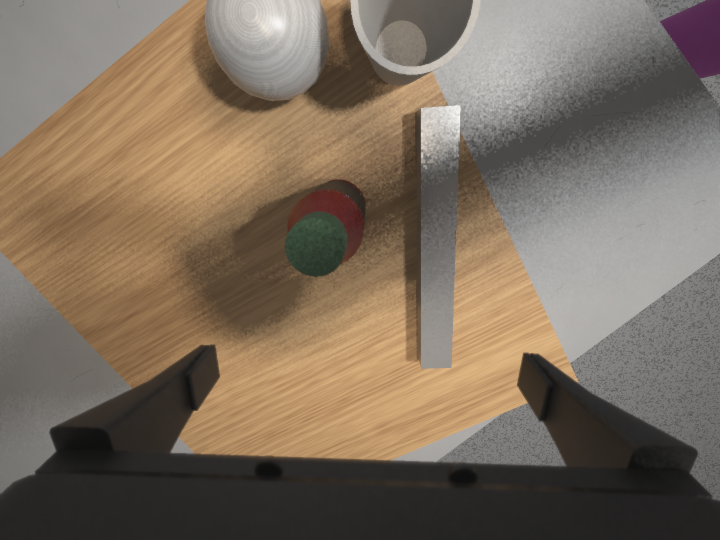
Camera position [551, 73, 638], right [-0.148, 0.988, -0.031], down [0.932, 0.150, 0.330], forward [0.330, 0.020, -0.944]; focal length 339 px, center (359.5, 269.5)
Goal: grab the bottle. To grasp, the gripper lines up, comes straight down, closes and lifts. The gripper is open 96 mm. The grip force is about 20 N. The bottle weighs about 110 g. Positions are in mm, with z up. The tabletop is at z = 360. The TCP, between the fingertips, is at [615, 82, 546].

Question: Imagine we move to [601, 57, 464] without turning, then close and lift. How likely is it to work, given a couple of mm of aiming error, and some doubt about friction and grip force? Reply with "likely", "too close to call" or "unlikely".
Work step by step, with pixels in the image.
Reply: Open fingertips: [236, 242] and [416, 246]
Their height above the table: 104 mm
Way in: clear.
The fingers overlap it by 23 mm from their tips.
Width at the pads: 28 mm
Once gripped, the pads press on it about 15° from head-on.
Weight: about 110 g
Center of mass: [331, 219], 4 mm horizontally from the middle of where it's gripped
The pads can hold that.
Answer: likely

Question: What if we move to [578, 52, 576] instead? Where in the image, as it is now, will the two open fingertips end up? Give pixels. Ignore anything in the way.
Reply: [7, 274] and [487, 283]

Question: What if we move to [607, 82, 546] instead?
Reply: [218, 340] and [526, 347]
